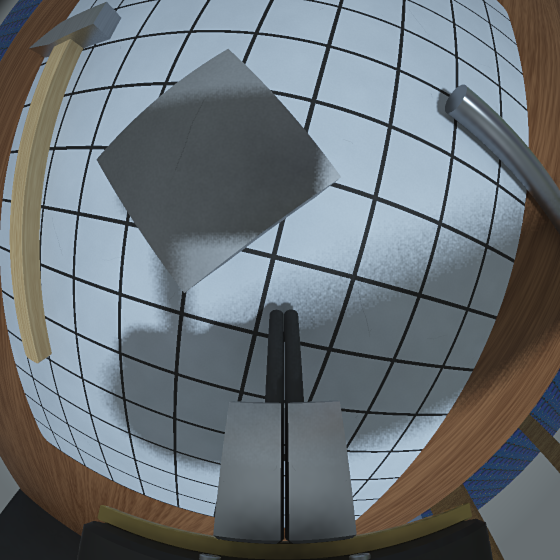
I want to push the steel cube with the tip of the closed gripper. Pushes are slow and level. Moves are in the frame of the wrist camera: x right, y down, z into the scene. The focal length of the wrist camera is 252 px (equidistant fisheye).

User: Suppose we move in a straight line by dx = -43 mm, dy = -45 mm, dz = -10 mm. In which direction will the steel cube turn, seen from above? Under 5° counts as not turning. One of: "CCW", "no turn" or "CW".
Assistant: CW
